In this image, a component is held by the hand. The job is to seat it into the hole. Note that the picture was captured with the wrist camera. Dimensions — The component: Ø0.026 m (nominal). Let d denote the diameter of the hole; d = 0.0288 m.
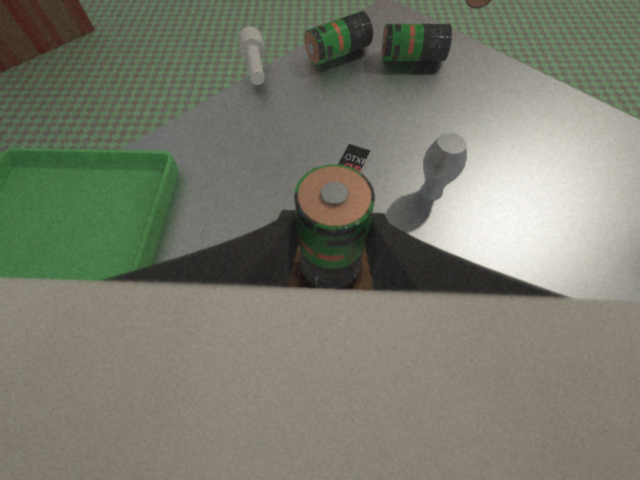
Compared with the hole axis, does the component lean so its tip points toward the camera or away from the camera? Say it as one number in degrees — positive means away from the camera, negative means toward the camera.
1
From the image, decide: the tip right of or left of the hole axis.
right
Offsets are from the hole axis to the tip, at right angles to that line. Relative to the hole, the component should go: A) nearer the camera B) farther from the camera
A
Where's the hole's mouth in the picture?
(327, 268)
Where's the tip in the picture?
(330, 262)
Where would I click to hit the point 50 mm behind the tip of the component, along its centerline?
(334, 194)
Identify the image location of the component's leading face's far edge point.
(330, 236)
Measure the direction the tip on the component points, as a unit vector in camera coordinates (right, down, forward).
[0.00, 0.49, 0.87]
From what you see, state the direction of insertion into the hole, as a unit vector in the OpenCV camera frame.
[0.01, 0.50, 0.87]
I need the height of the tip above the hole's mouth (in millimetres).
5 mm
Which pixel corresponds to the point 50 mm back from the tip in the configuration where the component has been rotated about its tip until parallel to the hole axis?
(332, 193)
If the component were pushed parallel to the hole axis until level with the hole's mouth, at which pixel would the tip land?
(330, 266)
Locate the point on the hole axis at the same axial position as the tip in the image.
(327, 264)
